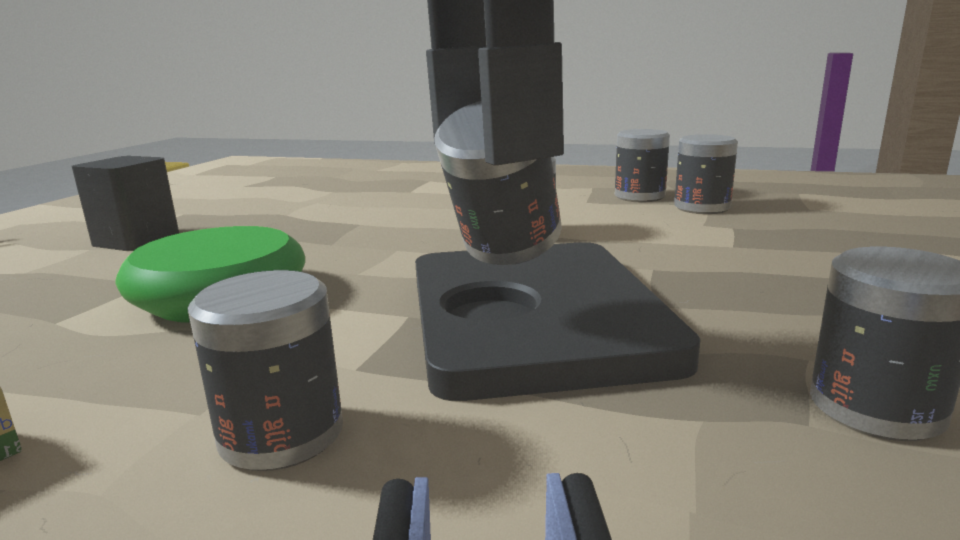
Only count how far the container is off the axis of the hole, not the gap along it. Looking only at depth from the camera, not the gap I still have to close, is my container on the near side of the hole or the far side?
It's on the near side.
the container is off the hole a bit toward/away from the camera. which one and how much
toward, 14.2 mm
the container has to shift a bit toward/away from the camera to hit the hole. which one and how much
away, 14.2 mm
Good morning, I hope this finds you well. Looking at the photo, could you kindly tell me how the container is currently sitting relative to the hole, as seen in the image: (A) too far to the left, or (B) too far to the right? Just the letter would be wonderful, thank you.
B
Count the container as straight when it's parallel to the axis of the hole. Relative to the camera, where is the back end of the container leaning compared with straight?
Toward the camera
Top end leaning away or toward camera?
toward
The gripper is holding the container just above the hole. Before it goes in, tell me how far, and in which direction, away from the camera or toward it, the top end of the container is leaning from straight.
22 degrees, toward the camera
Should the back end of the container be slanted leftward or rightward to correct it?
It should be slanted rightward.
